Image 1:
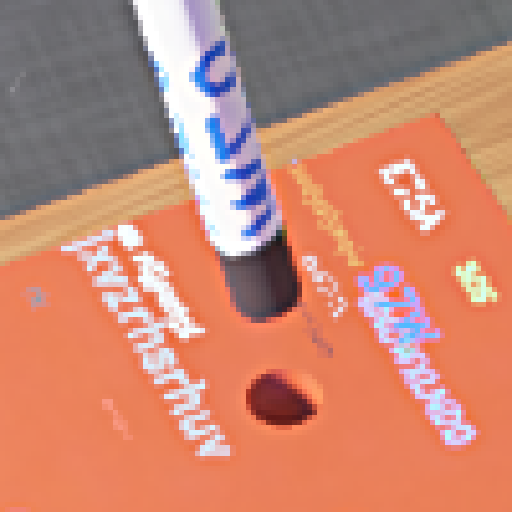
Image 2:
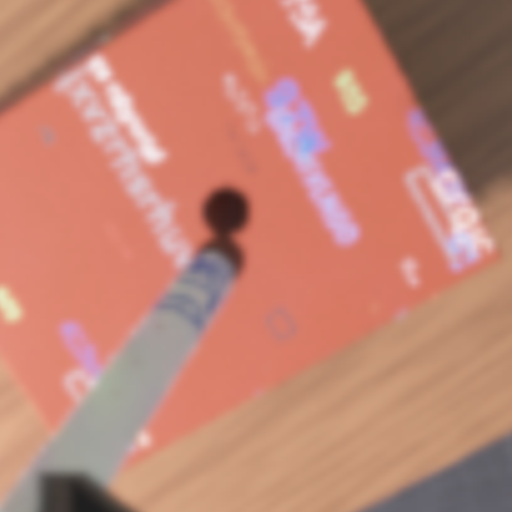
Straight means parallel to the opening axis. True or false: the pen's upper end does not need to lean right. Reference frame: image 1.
false
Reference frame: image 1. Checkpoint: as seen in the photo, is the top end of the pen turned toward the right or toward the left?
left
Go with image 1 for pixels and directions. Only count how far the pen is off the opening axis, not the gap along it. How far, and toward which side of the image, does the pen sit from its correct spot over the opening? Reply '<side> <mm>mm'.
left 1mm
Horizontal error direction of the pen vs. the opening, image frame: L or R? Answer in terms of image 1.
L
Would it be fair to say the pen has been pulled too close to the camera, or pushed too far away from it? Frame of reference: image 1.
pulled
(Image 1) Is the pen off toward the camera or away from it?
toward
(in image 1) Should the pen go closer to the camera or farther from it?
Farther
